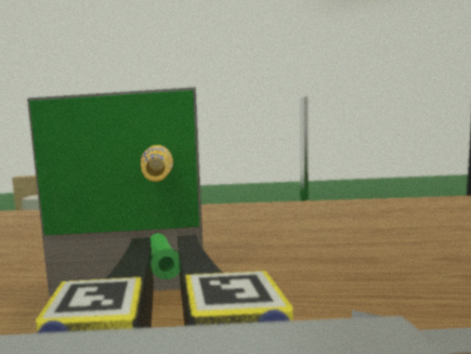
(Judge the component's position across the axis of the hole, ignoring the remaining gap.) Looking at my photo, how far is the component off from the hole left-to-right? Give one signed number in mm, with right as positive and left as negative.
+1.0 mm

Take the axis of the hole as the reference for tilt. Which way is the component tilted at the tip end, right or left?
Left

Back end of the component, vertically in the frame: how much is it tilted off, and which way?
4°, up

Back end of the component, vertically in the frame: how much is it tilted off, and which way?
4°, up

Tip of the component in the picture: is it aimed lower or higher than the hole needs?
lower

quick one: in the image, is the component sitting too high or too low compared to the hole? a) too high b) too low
b
